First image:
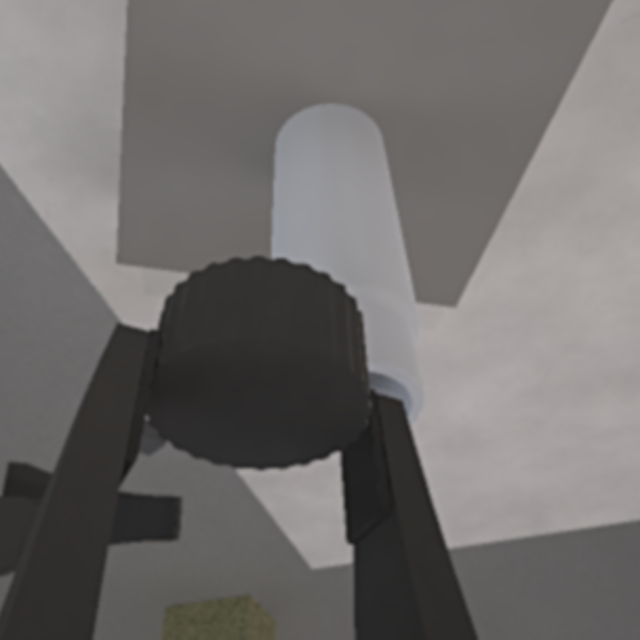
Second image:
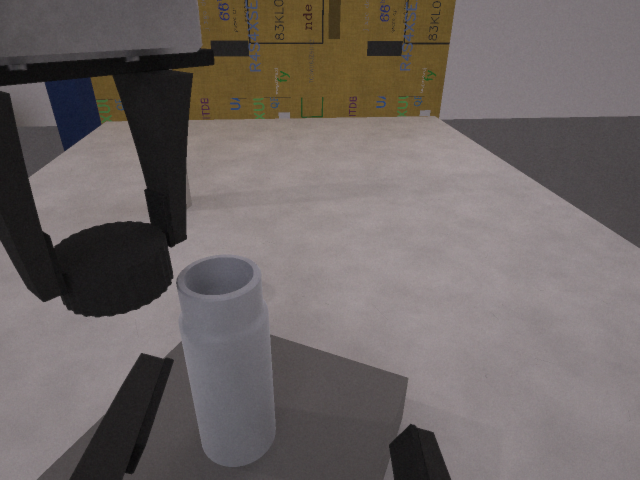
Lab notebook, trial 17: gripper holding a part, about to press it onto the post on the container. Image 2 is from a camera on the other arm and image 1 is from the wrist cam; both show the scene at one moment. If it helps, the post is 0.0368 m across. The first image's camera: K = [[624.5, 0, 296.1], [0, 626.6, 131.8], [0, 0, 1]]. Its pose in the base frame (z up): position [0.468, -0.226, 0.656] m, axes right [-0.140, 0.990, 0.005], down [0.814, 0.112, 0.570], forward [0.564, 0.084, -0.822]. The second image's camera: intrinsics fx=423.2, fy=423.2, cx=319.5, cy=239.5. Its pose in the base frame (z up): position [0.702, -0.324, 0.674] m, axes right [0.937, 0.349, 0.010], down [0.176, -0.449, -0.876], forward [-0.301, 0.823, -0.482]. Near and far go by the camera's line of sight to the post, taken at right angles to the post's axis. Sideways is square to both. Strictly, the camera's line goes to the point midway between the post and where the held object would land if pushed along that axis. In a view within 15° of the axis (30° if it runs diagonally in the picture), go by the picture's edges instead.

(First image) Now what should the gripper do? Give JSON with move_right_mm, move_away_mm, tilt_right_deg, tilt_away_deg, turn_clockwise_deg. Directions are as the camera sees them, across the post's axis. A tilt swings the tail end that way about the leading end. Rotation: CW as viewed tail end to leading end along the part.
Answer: {"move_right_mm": 19.2, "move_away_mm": 34.9, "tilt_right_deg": 1, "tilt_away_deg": 0, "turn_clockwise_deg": 0}
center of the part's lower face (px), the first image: (262, 328)
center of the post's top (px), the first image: (350, 407)
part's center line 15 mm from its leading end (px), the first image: (257, 394)
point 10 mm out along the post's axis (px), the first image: (353, 448)
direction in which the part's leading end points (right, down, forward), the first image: [0.01, -0.57, 0.82]
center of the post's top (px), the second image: (219, 274)
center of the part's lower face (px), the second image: (120, 284)
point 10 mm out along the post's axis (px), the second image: (216, 255)
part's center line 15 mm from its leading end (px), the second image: (111, 253)
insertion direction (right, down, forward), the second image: [-0.01, 0.88, 0.48]
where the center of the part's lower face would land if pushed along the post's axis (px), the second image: (121, 290)
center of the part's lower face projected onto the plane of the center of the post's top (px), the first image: (262, 315)
